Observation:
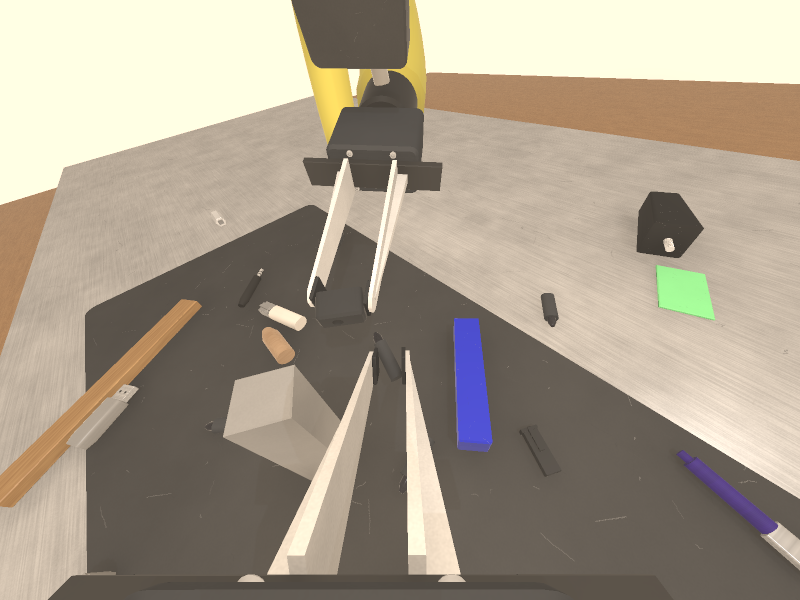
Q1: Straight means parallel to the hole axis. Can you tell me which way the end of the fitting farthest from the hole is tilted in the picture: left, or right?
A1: Right
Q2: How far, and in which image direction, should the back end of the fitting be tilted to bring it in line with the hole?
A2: 19° to the left
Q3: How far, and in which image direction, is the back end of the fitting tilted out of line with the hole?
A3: 19° to the right
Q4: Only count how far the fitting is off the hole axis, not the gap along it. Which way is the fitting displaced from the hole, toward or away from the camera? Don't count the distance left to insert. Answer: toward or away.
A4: away
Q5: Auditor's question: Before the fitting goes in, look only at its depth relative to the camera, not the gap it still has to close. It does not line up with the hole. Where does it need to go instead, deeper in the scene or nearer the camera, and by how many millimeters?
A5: Nearer the camera, 18.2 mm
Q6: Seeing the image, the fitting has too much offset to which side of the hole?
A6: The right
